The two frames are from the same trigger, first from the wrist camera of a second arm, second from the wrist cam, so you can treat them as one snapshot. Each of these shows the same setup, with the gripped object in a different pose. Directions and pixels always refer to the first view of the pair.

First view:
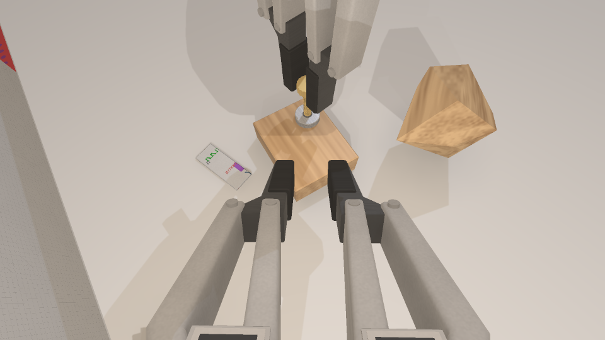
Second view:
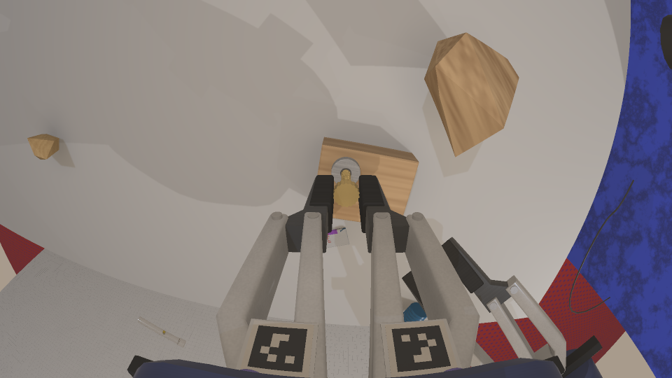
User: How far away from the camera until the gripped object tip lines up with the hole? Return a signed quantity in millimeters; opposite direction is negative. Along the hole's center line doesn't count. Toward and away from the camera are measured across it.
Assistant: 0.0

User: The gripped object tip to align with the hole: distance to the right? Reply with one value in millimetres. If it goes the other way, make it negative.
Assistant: 0.0

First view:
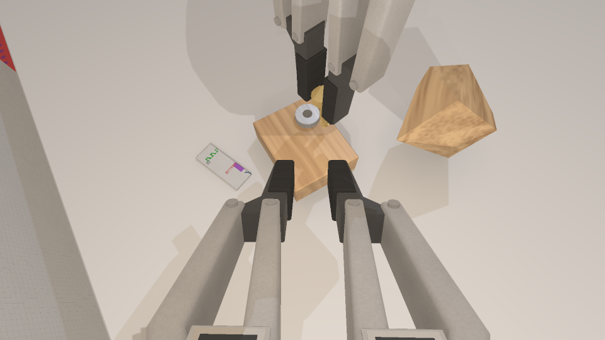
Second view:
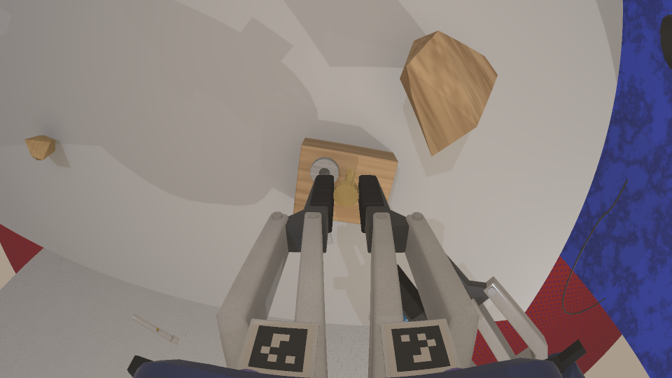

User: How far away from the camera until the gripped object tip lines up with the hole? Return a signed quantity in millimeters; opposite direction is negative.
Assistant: +11.3

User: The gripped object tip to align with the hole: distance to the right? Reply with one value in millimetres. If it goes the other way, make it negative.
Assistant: -13.3

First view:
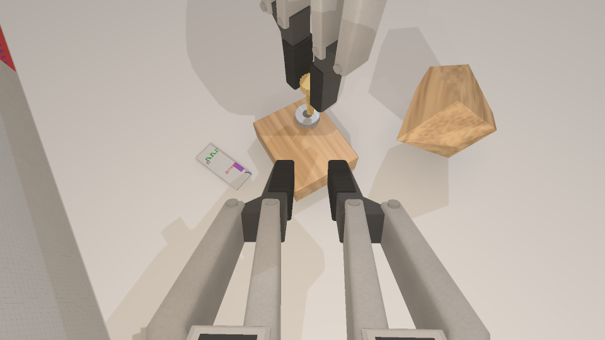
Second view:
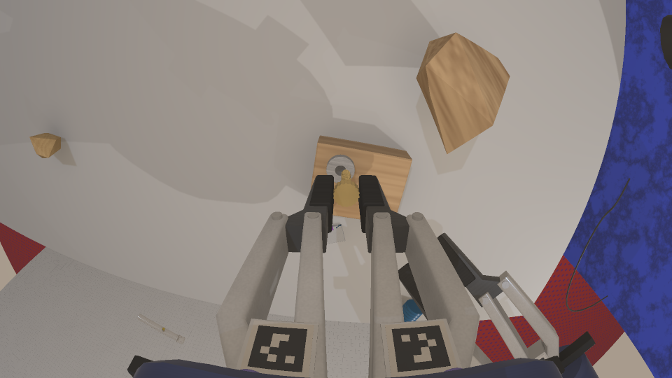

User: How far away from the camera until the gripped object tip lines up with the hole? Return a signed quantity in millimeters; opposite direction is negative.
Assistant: +2.6

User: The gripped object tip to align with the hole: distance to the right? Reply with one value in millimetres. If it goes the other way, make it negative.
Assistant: -2.3

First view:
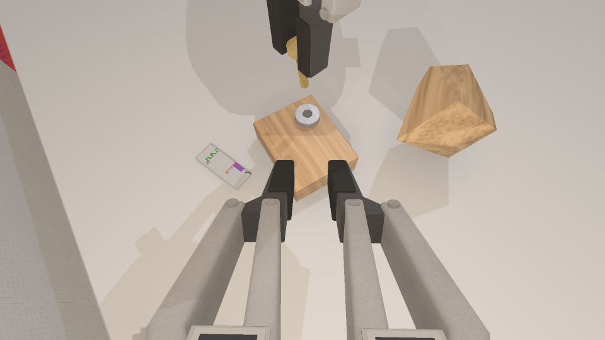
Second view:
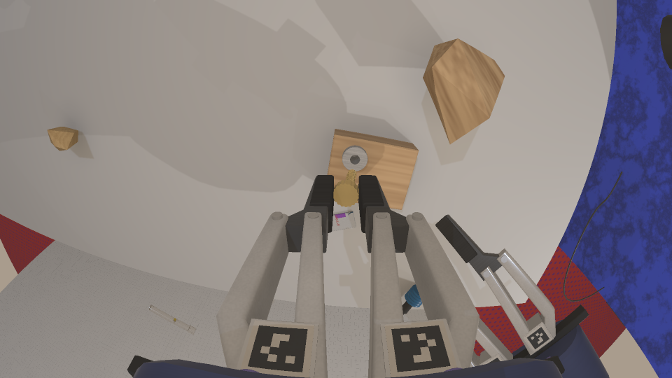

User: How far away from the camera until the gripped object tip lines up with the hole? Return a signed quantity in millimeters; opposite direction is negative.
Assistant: -2.3

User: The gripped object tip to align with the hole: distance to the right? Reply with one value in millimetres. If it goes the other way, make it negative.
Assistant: +1.8

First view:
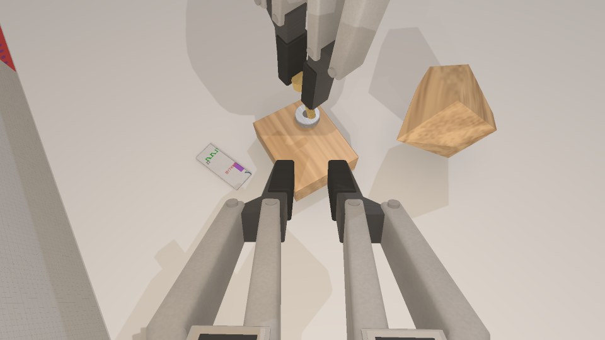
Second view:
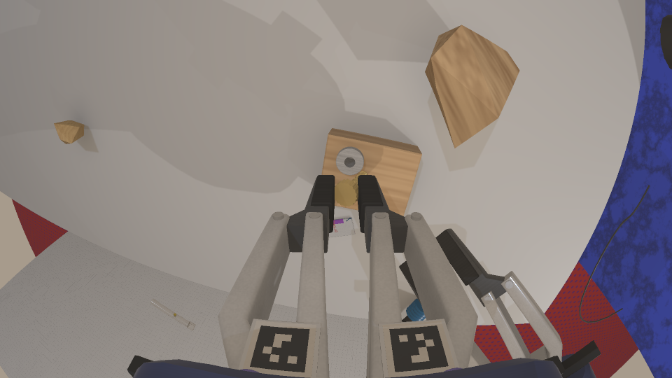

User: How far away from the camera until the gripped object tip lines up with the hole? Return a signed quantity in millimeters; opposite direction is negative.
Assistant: +10.3

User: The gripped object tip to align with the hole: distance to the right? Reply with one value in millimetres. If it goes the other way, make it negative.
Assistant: -3.3
